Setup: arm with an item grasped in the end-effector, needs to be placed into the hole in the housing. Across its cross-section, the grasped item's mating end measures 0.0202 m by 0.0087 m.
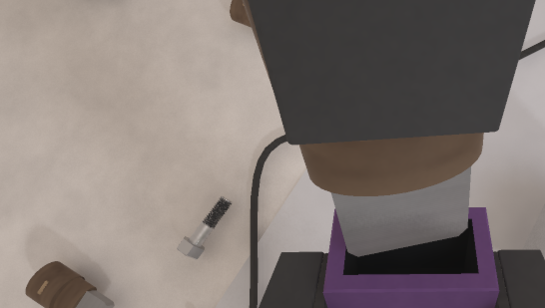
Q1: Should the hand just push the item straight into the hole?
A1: Not yet. Tilt the item's back end 2.8 deg right, pivoting on its leading end. Turn it 11.3 deg clockwise, as seen from its back end. Shift the item 1.0 mm right and 1.7 mm to the near side. Then slide it straight in.

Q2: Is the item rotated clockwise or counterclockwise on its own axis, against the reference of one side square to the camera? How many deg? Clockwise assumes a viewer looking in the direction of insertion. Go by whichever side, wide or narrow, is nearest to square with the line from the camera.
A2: 6.1 deg counterclockwise

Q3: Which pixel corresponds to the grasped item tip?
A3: (404, 228)

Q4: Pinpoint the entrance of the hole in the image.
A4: (410, 245)

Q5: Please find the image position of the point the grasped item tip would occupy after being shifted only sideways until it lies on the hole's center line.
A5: (410, 236)

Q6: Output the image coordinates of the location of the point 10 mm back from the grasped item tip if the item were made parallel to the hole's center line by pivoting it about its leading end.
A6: (403, 192)

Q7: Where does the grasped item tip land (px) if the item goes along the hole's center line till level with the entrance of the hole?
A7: (404, 237)

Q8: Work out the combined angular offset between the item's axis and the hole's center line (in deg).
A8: 3.1
